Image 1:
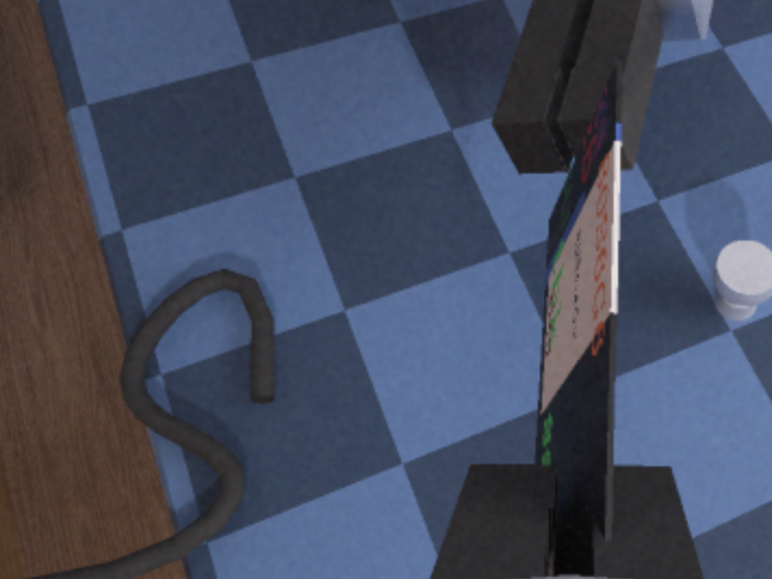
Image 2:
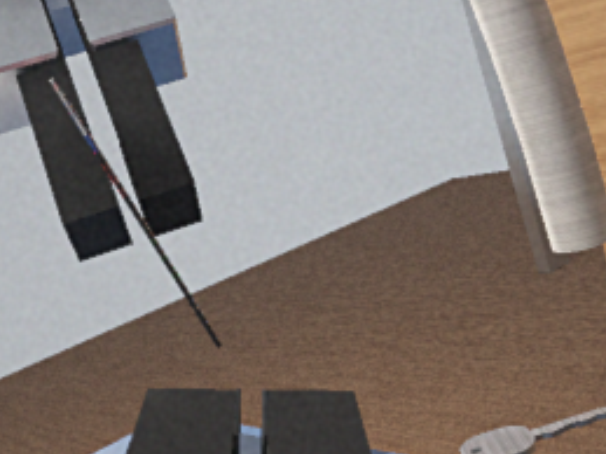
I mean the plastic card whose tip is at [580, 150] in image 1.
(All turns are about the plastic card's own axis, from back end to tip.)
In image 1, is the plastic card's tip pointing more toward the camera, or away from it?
away

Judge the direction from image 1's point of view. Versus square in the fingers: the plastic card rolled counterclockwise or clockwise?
clockwise

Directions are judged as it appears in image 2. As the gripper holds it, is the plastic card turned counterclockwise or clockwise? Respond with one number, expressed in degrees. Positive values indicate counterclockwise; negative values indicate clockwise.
13

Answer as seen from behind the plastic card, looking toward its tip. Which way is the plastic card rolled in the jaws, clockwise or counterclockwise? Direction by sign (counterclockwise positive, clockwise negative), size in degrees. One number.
-13
